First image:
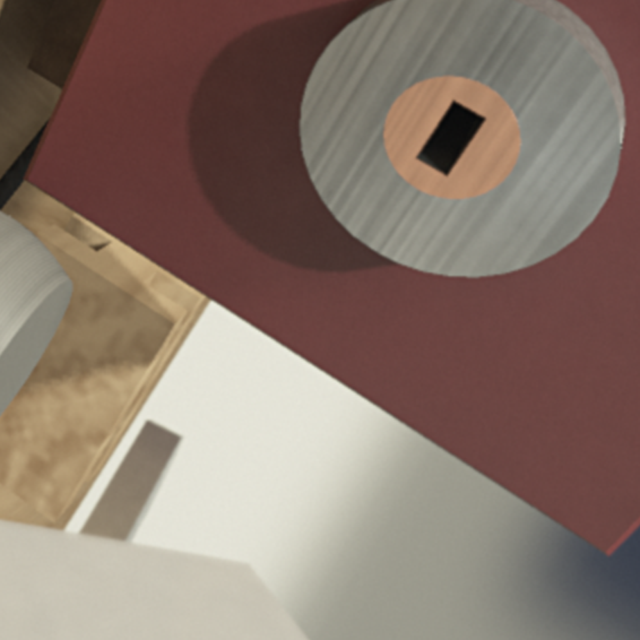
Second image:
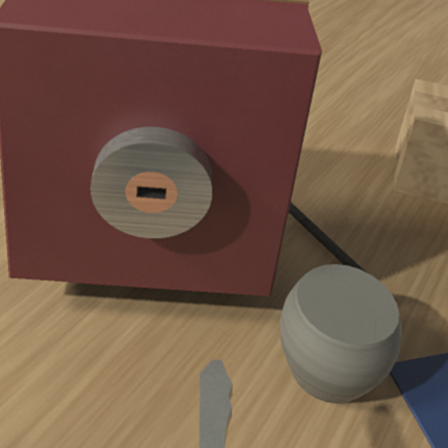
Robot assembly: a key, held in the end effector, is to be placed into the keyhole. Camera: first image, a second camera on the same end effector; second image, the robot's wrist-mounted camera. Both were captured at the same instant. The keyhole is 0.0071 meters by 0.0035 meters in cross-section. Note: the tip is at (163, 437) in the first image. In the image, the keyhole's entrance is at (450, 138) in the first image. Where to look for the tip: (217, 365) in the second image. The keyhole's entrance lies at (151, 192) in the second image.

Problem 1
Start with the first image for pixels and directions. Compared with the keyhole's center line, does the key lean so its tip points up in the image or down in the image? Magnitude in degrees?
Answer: up, 1°
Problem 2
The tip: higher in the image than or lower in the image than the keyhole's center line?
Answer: lower
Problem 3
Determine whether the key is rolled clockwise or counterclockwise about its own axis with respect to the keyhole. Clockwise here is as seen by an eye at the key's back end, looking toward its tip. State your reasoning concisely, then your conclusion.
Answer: Across its tip, its midline runs from (147, 428) to (180, 445)
Matched to the keyhole, that would run from (147, 426) to (179, 447)
So it's rolled about 7° counterclockwise
Final answer: counterclockwise
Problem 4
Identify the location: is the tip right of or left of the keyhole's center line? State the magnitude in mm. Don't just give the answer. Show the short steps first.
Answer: Tip at (163, 437), keyhole at (450, 138)
Gap along the axis ≈ 41.1 mm
Pushed straight in, it lands at (310, 225)
Its miss has a component of 127.1 px left
Scale that way ≈ 10.34 px/mm
Offset = 127.1 / 10.34 = 12.3 mm
Final answer: left, 12.3 mm
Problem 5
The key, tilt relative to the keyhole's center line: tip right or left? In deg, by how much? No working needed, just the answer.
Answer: left, 3°
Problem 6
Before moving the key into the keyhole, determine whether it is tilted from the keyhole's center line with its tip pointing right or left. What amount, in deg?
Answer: left, 3°
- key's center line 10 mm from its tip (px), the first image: (117, 519)
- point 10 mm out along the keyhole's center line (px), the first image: (430, 175)
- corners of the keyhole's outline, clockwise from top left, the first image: (453, 99), (487, 118), (447, 176), (415, 158)
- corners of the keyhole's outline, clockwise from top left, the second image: (136, 185), (166, 188), (165, 199), (136, 197)
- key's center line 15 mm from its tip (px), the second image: (218, 437)
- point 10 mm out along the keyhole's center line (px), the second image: (148, 221)
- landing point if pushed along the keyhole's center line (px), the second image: (214, 219)
